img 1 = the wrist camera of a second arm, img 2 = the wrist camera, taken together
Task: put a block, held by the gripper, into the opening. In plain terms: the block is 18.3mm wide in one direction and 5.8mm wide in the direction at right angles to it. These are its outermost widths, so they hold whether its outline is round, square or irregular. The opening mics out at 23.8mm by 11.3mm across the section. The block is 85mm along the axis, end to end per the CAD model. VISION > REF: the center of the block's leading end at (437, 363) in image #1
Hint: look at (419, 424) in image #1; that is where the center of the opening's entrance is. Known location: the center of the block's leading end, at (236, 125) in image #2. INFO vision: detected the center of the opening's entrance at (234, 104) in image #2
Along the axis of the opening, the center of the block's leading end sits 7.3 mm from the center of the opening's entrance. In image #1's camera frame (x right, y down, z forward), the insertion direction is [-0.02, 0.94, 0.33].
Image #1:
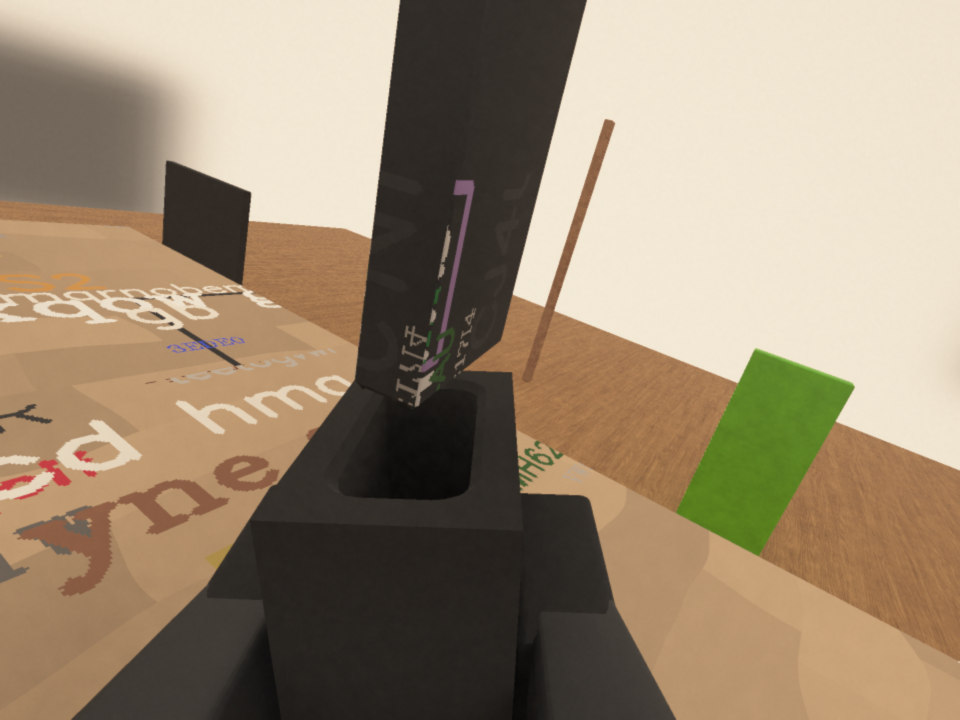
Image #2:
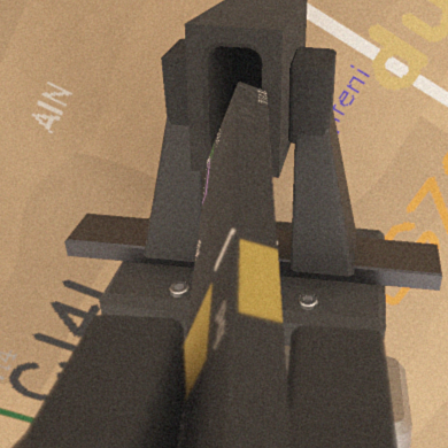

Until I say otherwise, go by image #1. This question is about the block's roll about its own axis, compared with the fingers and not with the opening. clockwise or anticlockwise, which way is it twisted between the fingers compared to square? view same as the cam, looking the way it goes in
clockwise
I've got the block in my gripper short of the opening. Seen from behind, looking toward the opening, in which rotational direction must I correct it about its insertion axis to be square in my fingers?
Counter-clockwise
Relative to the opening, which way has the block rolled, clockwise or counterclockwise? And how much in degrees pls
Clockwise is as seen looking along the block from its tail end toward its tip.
clockwise, 21.0°
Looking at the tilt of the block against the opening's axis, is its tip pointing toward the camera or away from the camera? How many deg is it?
away, 7.3°
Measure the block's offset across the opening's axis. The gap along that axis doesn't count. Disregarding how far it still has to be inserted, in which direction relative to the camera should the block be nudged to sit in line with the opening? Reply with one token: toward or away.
away
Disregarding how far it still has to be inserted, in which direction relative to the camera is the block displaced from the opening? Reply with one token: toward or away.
toward
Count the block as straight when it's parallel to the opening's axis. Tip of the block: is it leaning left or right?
Left.
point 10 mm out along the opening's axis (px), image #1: (417, 329)
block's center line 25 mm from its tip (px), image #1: (497, 60)
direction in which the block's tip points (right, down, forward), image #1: [-0.21, 0.88, 0.42]
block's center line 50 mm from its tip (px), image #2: (229, 304)
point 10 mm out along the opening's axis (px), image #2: (222, 120)
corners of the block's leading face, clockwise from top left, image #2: (240, 82), (264, 91), (233, 164), (210, 157)
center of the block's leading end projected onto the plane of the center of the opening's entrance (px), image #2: (244, 113)
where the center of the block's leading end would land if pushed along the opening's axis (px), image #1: (437, 433)
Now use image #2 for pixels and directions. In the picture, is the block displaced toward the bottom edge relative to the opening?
Yes
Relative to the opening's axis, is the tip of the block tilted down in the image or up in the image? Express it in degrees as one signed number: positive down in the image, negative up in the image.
-6.2
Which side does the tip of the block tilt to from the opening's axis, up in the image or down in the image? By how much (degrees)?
up, 6.2°
